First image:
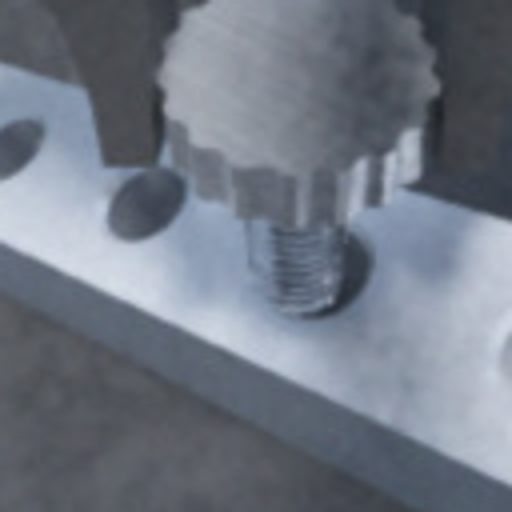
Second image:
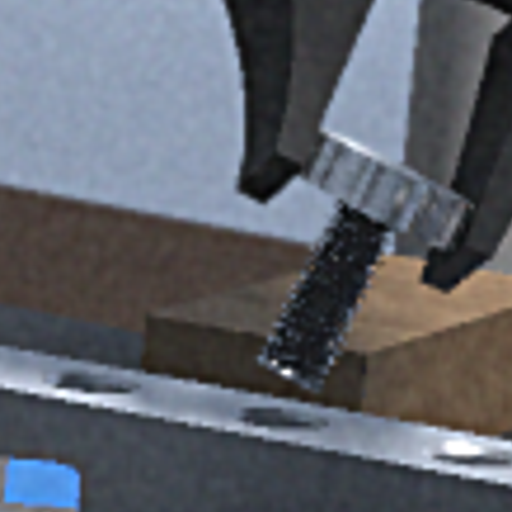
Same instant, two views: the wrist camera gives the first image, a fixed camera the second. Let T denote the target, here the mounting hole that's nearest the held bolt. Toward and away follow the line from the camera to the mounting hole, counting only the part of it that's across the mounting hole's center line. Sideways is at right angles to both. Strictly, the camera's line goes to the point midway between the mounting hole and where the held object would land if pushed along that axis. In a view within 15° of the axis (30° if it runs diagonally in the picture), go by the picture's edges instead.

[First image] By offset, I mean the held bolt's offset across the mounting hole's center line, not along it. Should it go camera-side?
No.

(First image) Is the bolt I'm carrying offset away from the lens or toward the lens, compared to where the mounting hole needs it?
It's offset toward the lens.
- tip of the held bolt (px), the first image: [295, 275]
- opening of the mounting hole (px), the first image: [318, 267]
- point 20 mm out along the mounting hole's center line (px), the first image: [248, 163]
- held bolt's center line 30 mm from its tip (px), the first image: [298, 72]
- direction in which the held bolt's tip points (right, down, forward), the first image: [-0.01, 0.74, 0.67]
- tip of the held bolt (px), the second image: [288, 375]
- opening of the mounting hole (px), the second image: [279, 418]
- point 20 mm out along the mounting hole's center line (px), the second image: [292, 270]
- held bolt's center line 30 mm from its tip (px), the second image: [389, 170]
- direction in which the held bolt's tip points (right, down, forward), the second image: [-0.44, 0.89, 0.12]
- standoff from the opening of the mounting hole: 7 mm
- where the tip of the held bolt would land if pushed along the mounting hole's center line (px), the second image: [283, 426]
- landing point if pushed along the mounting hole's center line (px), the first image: [318, 307]

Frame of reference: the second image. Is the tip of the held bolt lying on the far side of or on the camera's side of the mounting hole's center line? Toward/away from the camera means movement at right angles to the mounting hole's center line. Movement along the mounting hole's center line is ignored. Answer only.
camera's side

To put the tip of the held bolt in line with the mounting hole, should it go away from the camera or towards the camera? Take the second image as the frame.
away

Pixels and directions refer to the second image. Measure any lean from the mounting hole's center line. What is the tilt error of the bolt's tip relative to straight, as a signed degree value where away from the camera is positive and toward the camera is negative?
-5°
